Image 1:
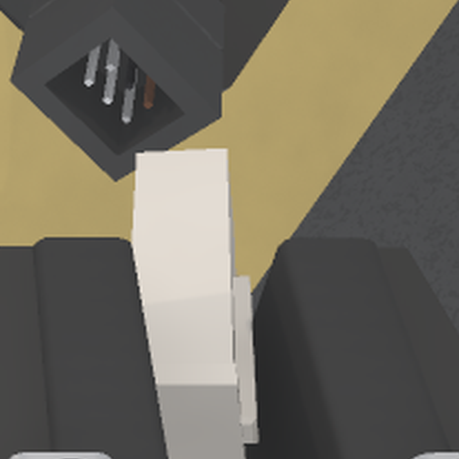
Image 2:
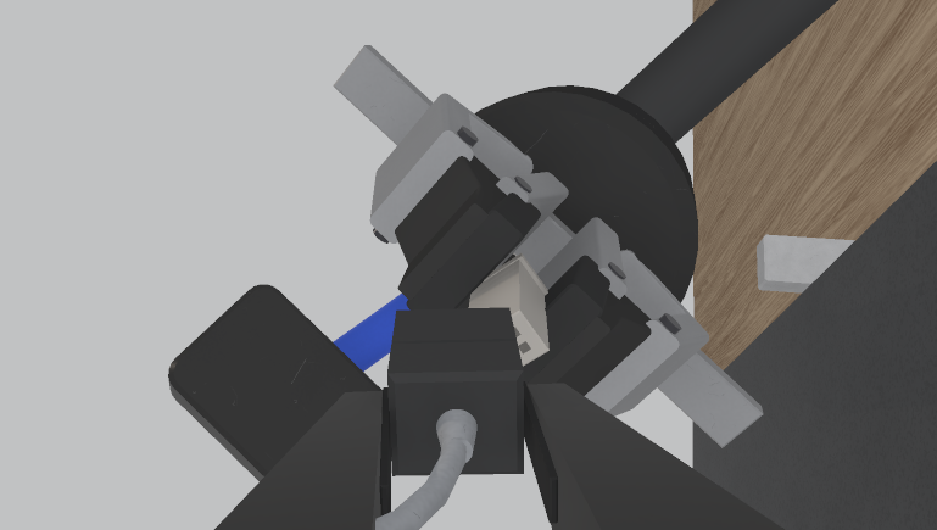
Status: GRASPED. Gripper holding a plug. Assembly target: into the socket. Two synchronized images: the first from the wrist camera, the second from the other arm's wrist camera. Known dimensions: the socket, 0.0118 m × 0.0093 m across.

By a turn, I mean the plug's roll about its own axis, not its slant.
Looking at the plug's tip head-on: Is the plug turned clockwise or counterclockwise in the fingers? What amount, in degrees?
14 deg clockwise
